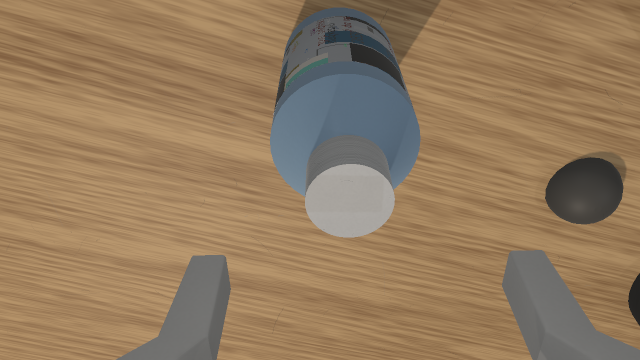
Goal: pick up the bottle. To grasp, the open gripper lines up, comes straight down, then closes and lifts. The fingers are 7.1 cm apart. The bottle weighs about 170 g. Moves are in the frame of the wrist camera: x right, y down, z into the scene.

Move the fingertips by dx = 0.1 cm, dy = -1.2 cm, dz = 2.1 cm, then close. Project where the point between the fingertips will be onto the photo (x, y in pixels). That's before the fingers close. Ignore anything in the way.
(364, 218)

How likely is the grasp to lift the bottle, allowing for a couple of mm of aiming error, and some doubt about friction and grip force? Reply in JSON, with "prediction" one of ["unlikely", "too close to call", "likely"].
{"prediction": "unlikely"}

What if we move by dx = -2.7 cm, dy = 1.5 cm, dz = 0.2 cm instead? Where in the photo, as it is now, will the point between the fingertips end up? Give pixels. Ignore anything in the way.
(260, 329)

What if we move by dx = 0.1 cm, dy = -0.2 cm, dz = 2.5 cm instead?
(361, 249)
